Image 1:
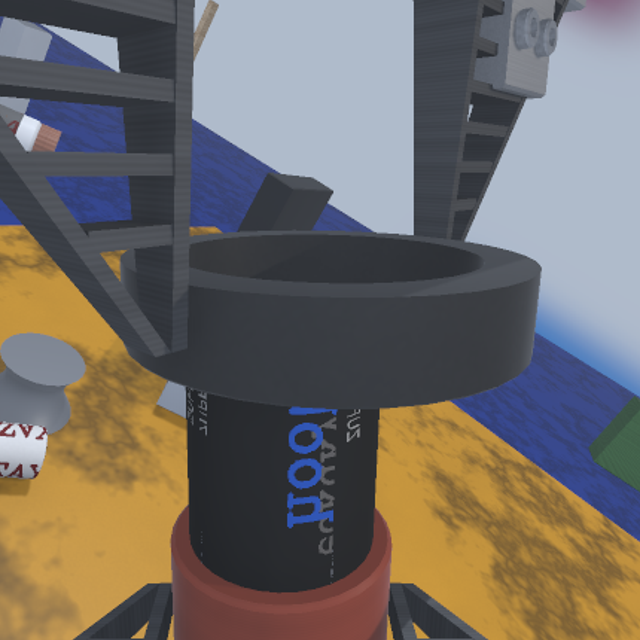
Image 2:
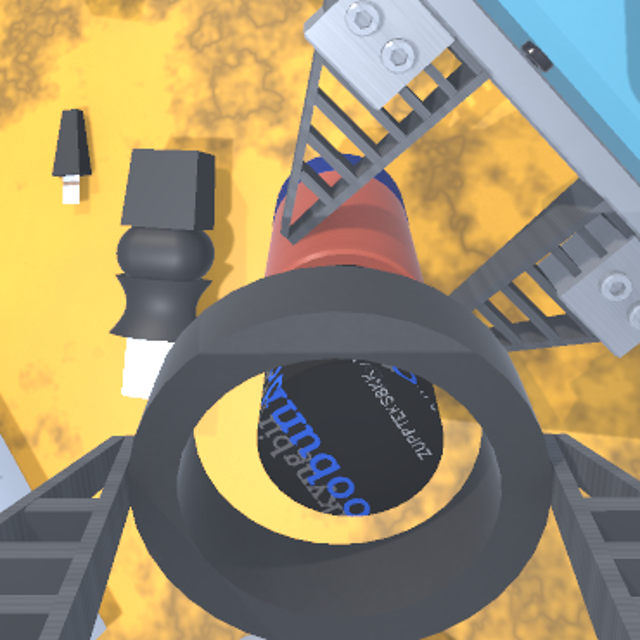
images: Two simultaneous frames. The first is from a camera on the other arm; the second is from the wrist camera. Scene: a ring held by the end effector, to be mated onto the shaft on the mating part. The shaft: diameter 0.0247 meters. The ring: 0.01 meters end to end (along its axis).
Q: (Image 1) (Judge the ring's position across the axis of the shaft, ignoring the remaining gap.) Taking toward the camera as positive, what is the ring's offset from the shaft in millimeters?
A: 1.9 mm
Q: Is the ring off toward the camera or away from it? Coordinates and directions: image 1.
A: toward
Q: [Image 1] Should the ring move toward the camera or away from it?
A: away
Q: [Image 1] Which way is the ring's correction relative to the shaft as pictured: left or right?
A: Left
